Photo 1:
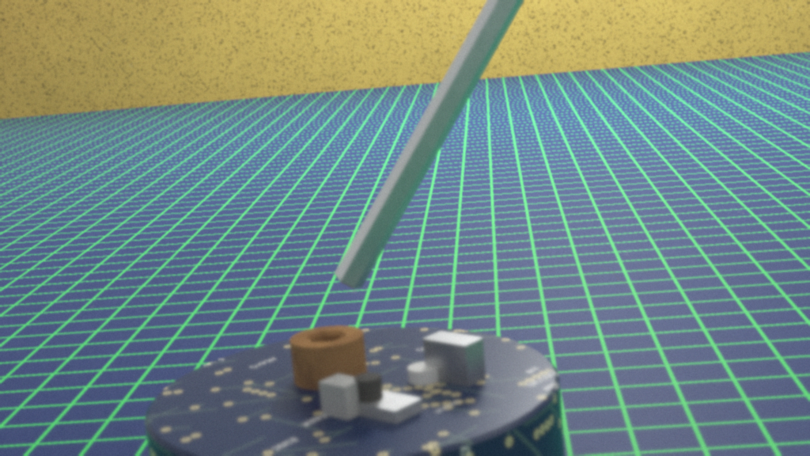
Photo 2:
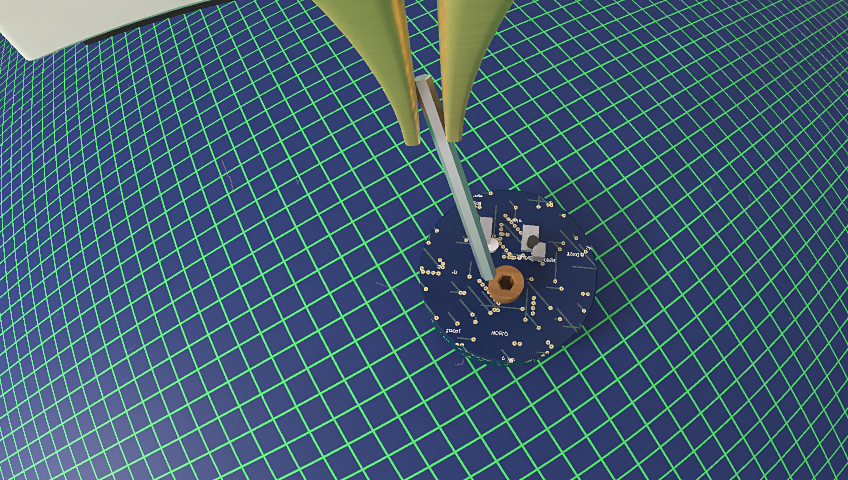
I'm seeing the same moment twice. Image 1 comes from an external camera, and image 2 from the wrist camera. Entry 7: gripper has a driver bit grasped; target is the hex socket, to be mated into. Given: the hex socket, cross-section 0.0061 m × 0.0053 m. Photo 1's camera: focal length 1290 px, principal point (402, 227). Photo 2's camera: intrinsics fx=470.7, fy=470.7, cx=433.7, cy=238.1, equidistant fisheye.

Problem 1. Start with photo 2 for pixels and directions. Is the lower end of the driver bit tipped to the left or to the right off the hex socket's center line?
Right
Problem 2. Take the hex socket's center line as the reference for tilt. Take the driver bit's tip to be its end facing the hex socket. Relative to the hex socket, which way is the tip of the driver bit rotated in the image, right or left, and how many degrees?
Right, 24.2 degrees
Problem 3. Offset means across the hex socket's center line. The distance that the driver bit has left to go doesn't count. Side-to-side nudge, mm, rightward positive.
7 mm
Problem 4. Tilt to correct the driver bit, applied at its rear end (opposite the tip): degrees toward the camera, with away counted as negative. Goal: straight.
24.6°
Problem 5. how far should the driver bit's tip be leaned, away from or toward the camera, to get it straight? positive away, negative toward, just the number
+24.6°
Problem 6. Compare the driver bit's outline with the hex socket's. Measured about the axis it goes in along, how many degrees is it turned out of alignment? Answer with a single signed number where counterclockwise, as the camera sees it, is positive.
+11.3 degrees
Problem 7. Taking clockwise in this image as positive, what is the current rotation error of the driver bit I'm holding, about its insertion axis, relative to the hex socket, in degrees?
-11.3°
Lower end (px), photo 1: (347, 281)
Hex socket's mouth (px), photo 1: (326, 336)
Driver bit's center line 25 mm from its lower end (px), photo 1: (415, 161)
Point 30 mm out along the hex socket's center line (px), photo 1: (308, 166)
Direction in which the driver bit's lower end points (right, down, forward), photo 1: [-0.48, 0.84, 0.23]
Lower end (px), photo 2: (489, 276)
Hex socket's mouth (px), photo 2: (506, 282)
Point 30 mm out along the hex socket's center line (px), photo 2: (516, 257)
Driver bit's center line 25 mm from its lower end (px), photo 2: (471, 221)
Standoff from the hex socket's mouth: 8 mm
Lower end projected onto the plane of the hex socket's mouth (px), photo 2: (487, 281)
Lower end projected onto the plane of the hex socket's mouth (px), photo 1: (351, 325)
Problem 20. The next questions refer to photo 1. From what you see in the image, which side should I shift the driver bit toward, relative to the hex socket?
The left
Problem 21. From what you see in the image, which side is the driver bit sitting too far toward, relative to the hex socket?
The right
